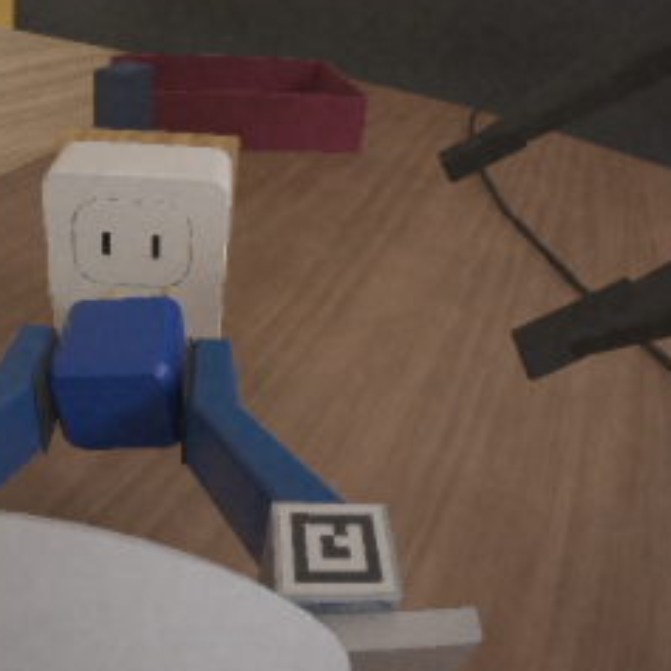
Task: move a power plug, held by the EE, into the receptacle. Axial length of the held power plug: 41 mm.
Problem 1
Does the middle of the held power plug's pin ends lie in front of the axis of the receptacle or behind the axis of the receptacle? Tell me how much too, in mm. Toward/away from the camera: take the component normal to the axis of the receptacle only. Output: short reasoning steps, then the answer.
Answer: Tip at (139, 297), receptacle at (131, 245)
Gap along the axis ≈ 10.7 mm
Pushed straight in, it lands at (144, 275)
Its miss has a component of 25.3 px away from the viewer
Scale that way ≈ 3.37 px/mm
Offset = 25.3 / 3.37 = 7.5 mm
Answer: behind, 7.5 mm

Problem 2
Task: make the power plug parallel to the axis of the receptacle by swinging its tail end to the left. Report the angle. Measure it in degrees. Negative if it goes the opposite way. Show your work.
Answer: Tip at (139, 297)
30 mm back along its center line: (121, 377)
If it were straight, that would be at (121, 377)
The difference has a component of 0.0 px to the right
At about 4.86 px/mm, that's 0.0 / 4.86 = 0.0 mm
Its tail end leans asin(0.0 / 30) = 0° that way
Answer: 0

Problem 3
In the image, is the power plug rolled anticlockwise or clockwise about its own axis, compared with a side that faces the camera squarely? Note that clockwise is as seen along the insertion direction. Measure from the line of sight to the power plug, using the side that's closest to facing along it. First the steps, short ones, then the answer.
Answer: Across its tip, its midline runs from (111, 299) to (168, 296)
Square to the camera, that would run from (111, 291) to (168, 304)
So it's rolled about 20° anticlockwise
Answer: anticlockwise
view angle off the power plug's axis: 34°
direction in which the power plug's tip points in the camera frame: [0.01, -0.50, 0.87]
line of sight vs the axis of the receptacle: 30°
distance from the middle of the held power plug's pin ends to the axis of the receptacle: 9.2 mm
